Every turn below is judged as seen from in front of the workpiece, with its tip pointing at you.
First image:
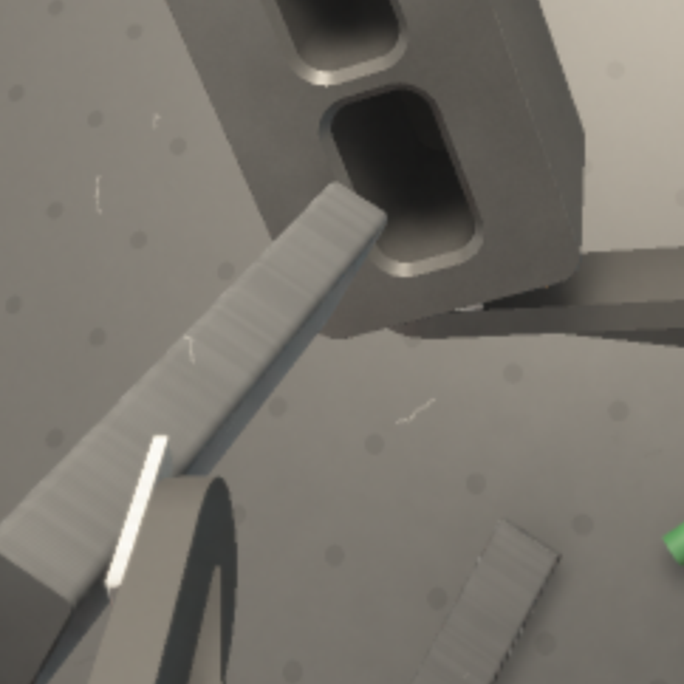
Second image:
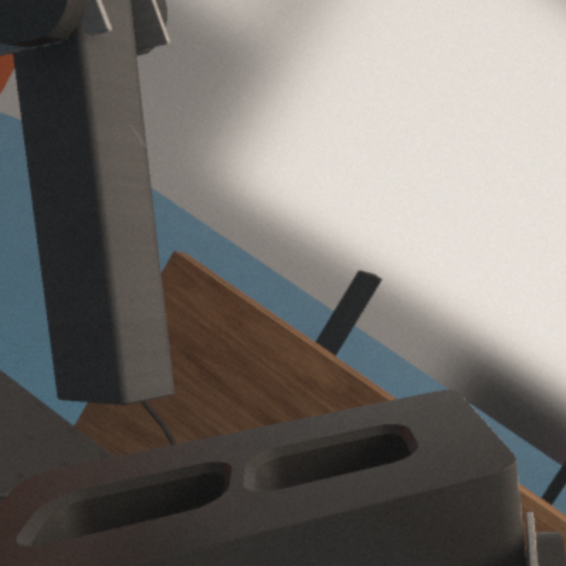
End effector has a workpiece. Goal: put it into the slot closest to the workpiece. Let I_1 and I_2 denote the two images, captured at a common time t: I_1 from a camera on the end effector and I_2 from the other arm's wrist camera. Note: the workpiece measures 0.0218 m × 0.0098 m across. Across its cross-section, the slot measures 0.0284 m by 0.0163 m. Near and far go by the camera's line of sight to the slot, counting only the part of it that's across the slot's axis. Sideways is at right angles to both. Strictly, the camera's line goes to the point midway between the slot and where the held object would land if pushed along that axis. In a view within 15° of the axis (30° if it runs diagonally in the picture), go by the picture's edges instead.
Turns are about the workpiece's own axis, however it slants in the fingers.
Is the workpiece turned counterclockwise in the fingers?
Yes
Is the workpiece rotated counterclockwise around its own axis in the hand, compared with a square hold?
Yes
